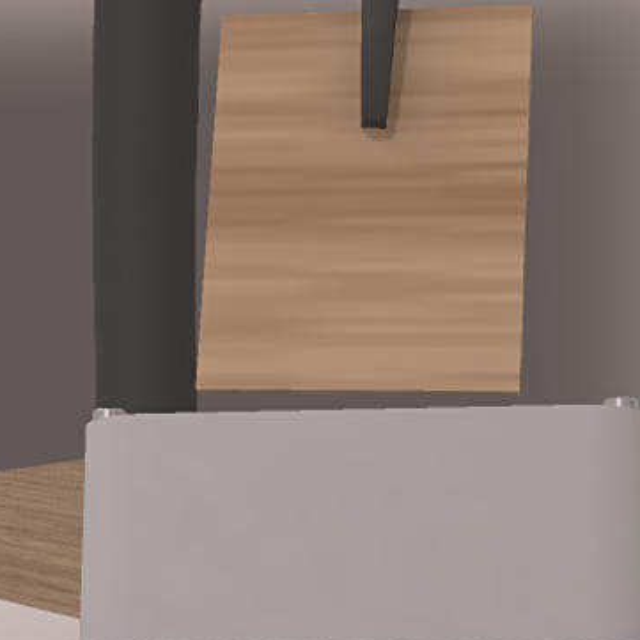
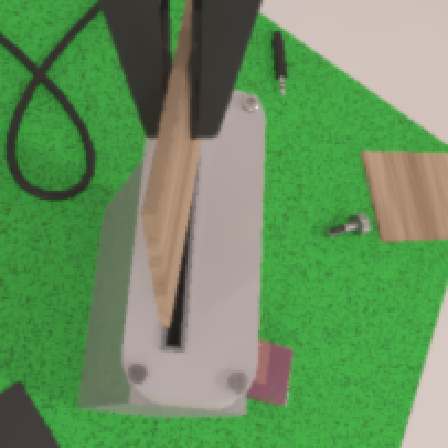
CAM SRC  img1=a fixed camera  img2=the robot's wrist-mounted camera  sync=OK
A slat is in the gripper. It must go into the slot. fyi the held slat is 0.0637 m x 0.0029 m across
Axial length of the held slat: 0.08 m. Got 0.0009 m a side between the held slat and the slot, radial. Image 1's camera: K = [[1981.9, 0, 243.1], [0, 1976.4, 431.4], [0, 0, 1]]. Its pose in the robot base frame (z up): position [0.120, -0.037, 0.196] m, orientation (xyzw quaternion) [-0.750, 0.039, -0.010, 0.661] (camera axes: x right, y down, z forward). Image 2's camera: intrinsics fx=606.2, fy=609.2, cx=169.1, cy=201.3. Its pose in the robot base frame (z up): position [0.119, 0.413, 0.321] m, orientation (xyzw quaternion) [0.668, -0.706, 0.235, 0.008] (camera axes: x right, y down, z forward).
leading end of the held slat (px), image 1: x=355, y=392
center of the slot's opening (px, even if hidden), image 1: x=340, y=436
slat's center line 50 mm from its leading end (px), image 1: x=368, y=151
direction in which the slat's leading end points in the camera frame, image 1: [-0.06, 0.97, -0.22]
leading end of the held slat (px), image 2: x=182, y=224
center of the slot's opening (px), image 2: x=181, y=242
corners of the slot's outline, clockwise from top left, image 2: x=182, y=150, x=195, y=151, x=180, y=347, x=165, y=345
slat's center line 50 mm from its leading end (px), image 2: x=181, y=143
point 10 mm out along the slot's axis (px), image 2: x=181, y=232
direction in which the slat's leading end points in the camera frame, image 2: [0.02, 0.42, 0.91]
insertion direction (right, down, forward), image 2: [0.03, 0.37, 0.93]
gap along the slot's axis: 0.0087 m
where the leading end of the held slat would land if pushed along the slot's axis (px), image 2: x=182, y=234
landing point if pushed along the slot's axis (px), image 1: x=355, y=436
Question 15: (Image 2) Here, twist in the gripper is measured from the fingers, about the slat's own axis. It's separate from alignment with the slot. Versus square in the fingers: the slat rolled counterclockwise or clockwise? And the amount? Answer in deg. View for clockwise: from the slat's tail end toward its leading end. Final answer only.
clockwise, 10 degrees
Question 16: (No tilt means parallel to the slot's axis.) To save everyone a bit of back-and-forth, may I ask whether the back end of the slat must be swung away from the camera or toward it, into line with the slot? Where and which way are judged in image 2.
Toward
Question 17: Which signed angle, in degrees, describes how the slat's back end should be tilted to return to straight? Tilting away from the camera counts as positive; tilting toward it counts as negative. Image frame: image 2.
-3°
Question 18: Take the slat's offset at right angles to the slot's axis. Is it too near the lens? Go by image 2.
No
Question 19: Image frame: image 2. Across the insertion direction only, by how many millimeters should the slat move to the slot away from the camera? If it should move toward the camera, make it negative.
-2.8 mm
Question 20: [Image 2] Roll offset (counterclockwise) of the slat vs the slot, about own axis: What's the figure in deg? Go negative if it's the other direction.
-5
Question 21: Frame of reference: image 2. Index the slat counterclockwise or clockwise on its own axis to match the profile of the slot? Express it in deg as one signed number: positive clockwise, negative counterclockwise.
-5
